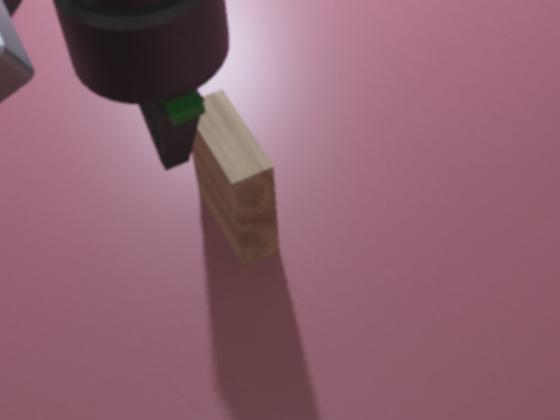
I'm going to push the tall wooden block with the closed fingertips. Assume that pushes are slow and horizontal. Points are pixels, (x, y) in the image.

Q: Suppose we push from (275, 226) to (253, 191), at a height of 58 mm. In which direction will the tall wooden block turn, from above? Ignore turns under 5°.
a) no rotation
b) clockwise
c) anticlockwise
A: a
